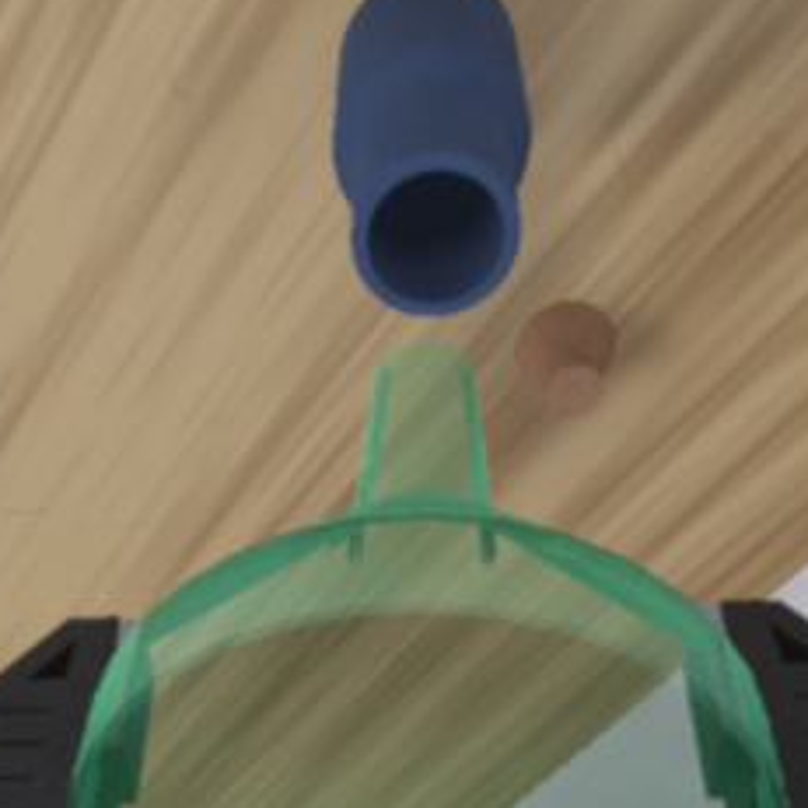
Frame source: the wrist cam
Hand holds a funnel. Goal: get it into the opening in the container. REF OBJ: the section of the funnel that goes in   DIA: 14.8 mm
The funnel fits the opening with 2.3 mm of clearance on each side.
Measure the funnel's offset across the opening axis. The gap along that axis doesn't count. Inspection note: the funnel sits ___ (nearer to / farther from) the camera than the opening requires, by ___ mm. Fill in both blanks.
Nearer to, 2.5 mm
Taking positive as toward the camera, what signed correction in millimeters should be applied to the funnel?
-2.5 mm
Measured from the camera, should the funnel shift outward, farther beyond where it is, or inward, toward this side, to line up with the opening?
Outward
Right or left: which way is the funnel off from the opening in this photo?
It's off to the left.
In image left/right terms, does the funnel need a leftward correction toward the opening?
No
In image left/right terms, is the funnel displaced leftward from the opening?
Yes
